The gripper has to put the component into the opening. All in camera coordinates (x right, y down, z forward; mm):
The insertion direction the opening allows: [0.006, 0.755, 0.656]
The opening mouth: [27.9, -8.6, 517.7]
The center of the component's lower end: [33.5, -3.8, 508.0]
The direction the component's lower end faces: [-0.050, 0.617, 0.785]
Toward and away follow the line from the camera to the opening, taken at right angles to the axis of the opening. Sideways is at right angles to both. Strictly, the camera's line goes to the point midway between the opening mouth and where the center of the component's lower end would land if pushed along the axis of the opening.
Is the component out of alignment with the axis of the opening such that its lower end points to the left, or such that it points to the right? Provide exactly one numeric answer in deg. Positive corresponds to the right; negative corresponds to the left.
-4

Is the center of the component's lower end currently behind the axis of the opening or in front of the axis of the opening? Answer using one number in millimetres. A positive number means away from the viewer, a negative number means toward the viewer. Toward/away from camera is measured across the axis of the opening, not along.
-10.1

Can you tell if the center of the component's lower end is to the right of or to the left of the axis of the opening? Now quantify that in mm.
6.4 mm right

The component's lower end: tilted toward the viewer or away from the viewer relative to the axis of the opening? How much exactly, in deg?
11 deg away
